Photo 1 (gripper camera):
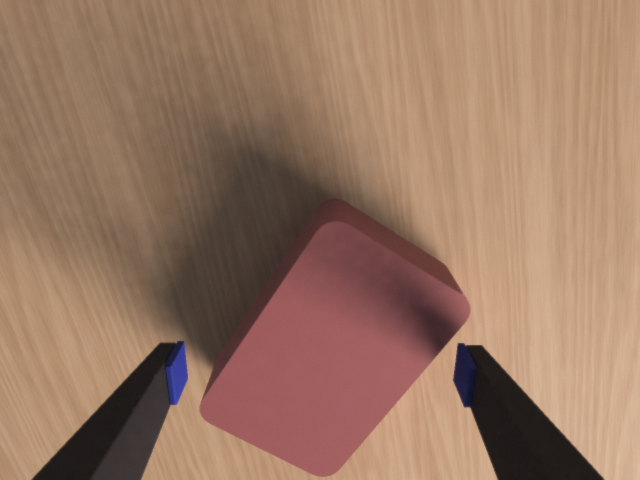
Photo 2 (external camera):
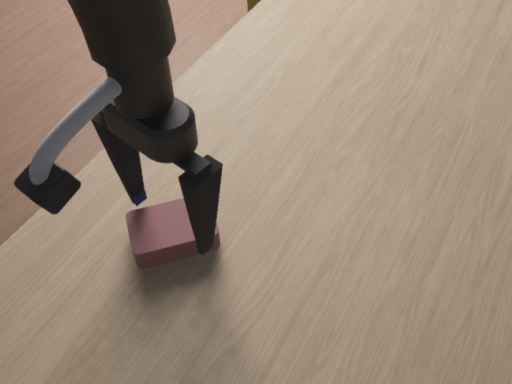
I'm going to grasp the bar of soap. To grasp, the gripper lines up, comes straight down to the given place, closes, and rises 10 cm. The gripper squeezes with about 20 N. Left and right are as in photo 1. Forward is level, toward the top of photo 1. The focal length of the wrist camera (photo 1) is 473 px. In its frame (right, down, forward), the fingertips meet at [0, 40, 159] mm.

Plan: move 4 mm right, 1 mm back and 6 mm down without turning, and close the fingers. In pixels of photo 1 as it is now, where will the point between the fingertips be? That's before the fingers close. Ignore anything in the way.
[333, 351]

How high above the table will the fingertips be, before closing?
23 mm

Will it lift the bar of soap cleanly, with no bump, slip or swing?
Yes
